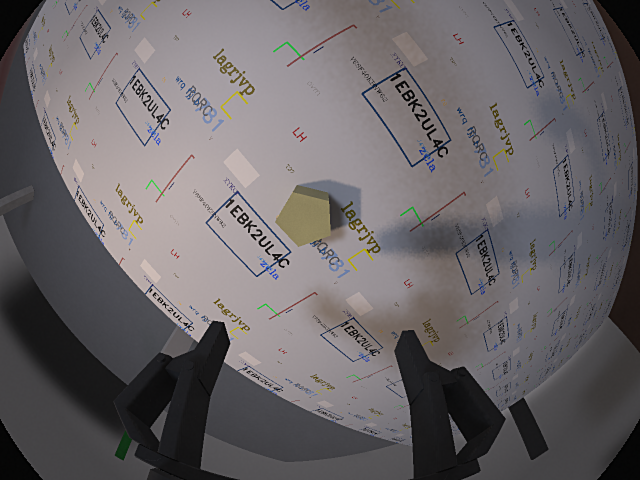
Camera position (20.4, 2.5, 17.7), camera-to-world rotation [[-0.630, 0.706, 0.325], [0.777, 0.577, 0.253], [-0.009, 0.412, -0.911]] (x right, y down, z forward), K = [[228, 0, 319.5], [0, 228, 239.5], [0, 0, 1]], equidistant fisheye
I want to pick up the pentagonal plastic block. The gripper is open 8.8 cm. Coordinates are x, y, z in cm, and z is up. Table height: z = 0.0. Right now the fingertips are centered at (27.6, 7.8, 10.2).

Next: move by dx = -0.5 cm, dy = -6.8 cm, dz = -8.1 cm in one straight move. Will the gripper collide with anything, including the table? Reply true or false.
true

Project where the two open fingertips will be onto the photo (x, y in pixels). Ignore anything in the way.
(195, 204) and (307, 206)
